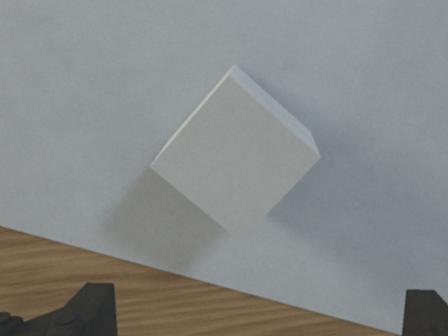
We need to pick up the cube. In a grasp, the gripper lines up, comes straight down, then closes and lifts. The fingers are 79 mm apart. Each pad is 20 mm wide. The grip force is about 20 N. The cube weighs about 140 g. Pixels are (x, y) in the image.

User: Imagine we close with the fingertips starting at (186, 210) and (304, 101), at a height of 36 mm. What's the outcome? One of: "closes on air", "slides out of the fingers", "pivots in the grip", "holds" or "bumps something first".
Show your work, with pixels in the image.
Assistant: Way in: clear.
The fingers overlap it by 18 mm from their tips.
Width at the pads: 55 mm
Once gripped, the pads press on it about 5° from head-on.
Weight: about 140 g
Center of mass: (237, 147), 4 mm horizontally from the middle of where it's gripped
The pads can hold that.
Answer: holds
